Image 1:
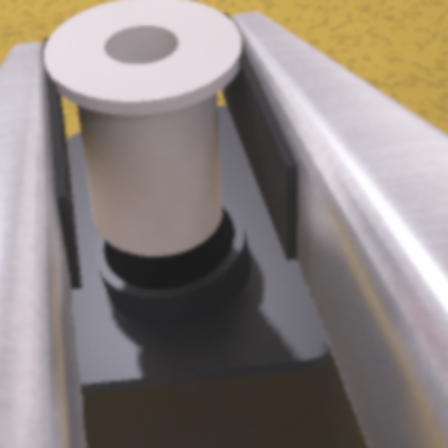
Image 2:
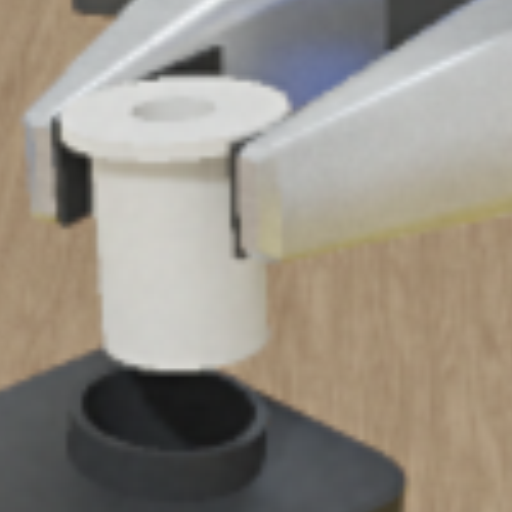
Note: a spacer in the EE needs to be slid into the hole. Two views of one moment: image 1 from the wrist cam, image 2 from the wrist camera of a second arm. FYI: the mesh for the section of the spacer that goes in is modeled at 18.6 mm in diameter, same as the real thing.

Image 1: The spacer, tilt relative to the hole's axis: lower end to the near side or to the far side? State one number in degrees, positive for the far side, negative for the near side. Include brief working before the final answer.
Lower end at (156, 208)
20 mm back along its center line: (146, 94)
If it were straight, that would be at (123, 97)
The difference has a component of 2.4 px to the near side
At about 4.19 px/mm, that's 2.4 / 4.19 = 0.6 mm
Its top leans asin(0.6 / 20) = 2° that way, so its lower end points to the far side
So: 2
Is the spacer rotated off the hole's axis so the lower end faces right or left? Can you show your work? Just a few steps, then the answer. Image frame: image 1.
Lower end at (156, 208)
20 mm back along its center line: (146, 94)
If it were straight, that would be at (123, 97)
The difference has a component of 21.9 px right
At about 7.57 px/mm, that's 21.9 / 7.57 = 2.9 mm
Its top leans asin(2.9 / 20) = 8° that way, so its lower end points left
So: Left
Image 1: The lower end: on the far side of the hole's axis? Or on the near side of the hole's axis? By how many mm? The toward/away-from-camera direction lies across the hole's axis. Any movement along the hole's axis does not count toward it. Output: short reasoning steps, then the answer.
Image 1: lower end at (156, 208), hole at (168, 238)
Image 2: lower end at (185, 338), hole at (167, 406)
Let g be the gap along the axis, d the offset away from image 1's camera, and s the offset to the right in image 1
s ≈ -0.4 mm
In image 1 it looks 4.4 mm out along the axis: 0.73 g + 0.68 d = 4.4
In image 2 it looks 8.0 mm out along the axis: 0.87 g - 0.42 d + 0.25 s = 8.0
Solving: g = 8.2 mm, d = -2.3 mm
So: 2.3 mm to the near side
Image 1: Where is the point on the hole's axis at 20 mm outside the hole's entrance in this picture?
(137, 134)
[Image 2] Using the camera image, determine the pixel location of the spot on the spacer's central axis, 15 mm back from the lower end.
(178, 217)
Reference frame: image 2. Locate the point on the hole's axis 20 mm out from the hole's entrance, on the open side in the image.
(177, 253)
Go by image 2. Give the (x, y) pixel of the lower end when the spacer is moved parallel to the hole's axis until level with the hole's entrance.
(181, 400)
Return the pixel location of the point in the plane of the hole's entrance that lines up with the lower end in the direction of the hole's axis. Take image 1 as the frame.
(168, 249)
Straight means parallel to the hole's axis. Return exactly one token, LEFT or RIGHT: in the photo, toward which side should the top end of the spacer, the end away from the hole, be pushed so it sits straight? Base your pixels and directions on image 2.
RIGHT
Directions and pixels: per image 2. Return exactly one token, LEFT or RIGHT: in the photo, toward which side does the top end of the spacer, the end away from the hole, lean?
LEFT
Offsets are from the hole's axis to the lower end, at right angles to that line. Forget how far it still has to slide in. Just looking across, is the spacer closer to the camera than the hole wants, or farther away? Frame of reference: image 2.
farther away
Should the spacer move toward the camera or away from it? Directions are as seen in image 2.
toward
